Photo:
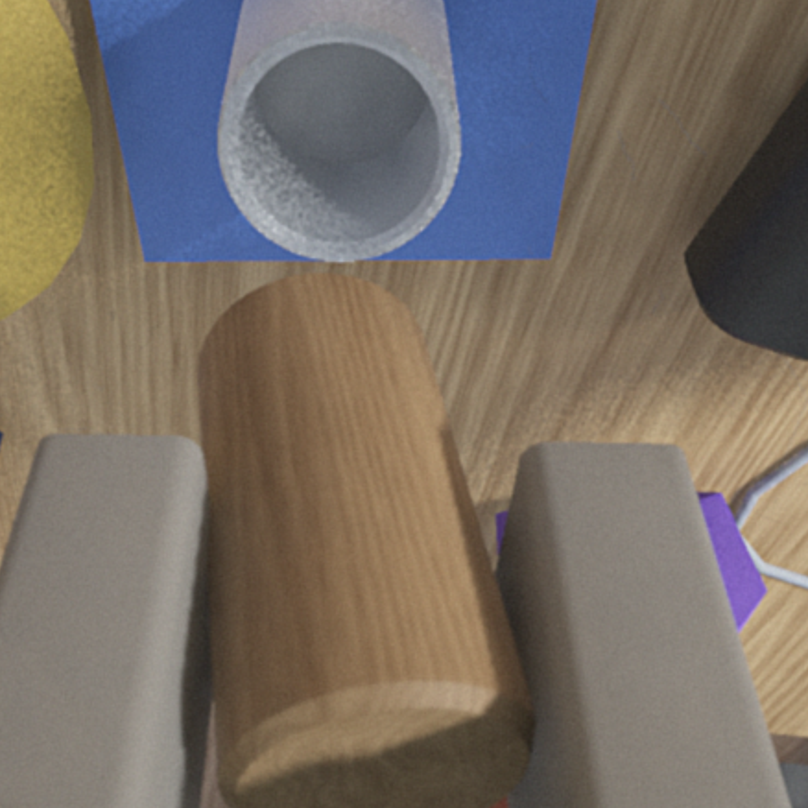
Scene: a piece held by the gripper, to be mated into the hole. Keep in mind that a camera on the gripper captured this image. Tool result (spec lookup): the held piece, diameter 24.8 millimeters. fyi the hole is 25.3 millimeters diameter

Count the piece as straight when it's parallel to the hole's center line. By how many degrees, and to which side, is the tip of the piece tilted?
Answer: 8° to the left
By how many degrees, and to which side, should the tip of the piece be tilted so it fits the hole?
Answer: 8° to the right
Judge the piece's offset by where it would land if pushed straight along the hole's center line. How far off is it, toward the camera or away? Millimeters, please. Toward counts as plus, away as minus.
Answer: -6.6 mm
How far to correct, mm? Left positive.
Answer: -1.9 mm
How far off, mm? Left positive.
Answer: 1.9 mm
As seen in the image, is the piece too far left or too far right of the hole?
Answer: Too far left
